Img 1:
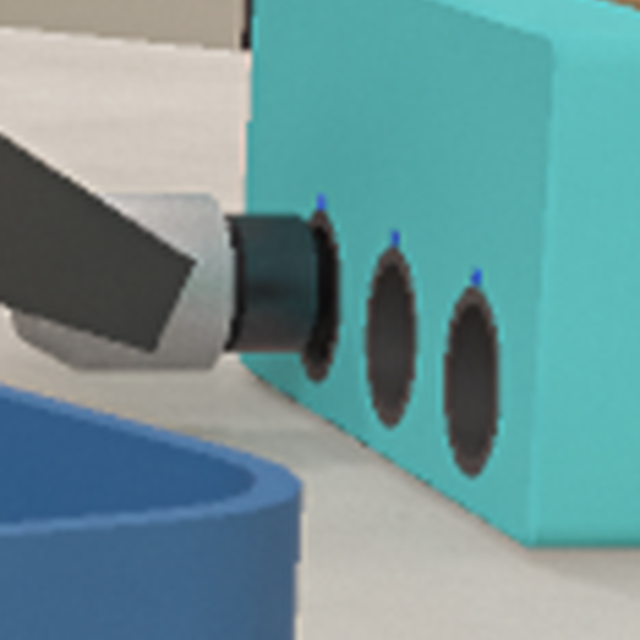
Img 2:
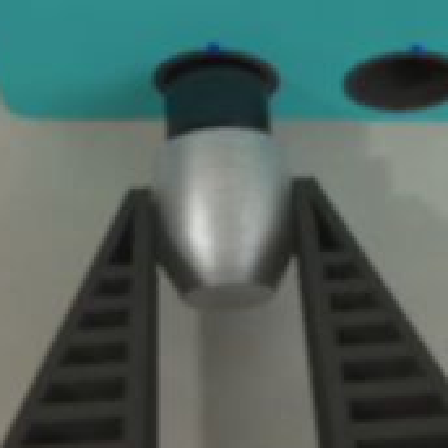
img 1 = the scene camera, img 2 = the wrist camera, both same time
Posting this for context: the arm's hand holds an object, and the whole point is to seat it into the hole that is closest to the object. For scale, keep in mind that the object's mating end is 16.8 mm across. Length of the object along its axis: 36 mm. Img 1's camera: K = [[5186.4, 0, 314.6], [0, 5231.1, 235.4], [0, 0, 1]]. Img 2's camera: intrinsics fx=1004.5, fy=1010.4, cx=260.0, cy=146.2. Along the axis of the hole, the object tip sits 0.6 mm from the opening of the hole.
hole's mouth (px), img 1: [317, 296]
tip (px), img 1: [313, 283]
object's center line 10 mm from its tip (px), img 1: [235, 282]
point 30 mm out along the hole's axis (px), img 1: [75, 293]
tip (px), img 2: [215, 80]
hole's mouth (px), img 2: [216, 81]
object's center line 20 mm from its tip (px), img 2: [222, 194]
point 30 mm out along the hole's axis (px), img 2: [212, 256]
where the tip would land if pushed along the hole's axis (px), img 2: [215, 76]
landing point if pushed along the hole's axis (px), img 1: [318, 283]
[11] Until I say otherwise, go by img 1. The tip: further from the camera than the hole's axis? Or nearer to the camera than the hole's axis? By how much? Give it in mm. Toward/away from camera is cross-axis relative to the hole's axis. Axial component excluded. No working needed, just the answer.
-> 0.1 mm nearer
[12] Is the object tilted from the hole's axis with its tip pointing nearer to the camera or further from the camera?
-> further
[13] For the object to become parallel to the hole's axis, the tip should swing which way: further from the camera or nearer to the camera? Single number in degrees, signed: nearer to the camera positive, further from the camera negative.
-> +4
